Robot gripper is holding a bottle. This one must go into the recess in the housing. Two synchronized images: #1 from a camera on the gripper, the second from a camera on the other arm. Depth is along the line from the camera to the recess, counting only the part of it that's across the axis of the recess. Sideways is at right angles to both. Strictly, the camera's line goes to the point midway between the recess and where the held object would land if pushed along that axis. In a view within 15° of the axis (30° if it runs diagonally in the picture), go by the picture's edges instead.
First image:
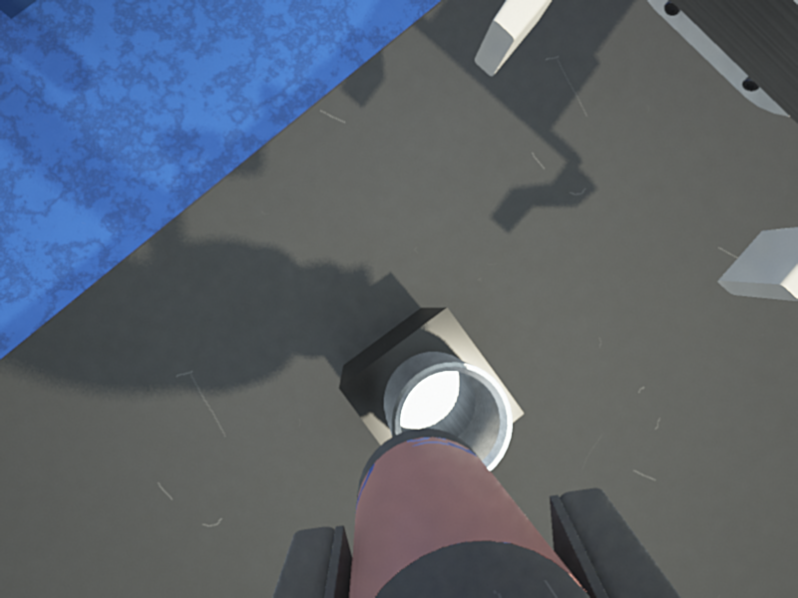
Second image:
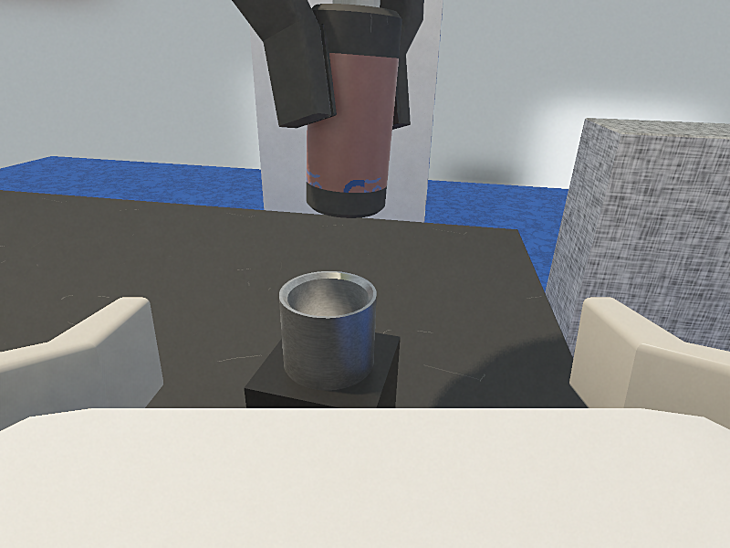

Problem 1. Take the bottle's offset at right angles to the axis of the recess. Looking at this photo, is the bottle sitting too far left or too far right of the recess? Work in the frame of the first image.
It's sitting too far left.
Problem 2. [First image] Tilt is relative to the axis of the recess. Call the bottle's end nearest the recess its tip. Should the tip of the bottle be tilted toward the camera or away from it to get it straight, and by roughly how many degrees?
Toward the camera, 2°
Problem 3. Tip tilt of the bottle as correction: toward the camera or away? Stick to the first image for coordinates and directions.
As correction, the tip should be tilted 2° toward the camera.
